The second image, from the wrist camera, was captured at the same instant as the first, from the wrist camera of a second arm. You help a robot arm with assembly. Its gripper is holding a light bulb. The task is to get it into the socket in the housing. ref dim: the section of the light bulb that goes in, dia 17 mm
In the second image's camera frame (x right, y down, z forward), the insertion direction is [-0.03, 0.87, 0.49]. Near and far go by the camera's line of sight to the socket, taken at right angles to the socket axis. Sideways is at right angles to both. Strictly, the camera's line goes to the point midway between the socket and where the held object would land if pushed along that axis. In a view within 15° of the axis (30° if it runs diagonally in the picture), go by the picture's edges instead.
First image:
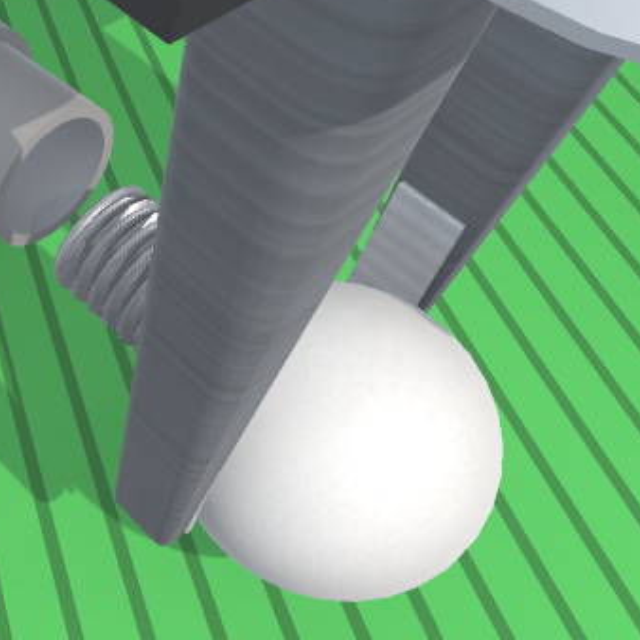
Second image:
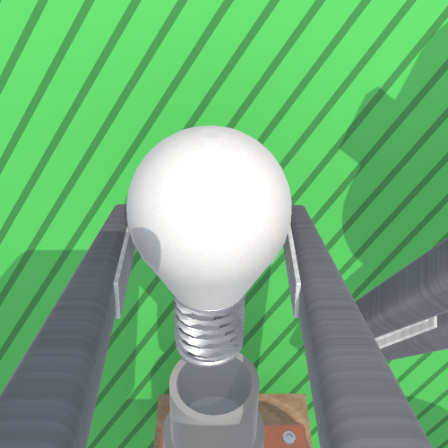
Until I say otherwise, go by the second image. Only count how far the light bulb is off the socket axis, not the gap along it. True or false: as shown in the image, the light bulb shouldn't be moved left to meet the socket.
True

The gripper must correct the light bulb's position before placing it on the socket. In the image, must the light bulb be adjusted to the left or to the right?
To the right

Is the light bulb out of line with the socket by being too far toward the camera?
No

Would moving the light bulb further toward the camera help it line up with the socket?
Yes

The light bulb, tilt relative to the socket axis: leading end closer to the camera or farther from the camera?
Closer

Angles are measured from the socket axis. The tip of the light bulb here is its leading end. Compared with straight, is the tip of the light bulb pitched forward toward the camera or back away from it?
The tip is pitched forward toward the camera.
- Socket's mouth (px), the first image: [55, 177]
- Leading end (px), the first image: [96, 232]
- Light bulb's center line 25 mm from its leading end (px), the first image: [241, 360]
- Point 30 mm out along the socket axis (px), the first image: [232, 311]
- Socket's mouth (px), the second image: [214, 382]
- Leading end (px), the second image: [209, 343]
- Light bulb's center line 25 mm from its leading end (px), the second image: [209, 257]
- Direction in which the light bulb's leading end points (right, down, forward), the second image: [-0.02, 0.92, 0.40]
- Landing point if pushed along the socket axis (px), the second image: [209, 363]
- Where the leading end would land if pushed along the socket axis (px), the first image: [58, 203]

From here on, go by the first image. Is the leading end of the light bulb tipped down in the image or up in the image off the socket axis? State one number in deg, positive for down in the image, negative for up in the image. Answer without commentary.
-3.4

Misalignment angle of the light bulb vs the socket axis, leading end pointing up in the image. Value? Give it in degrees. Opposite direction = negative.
3.4
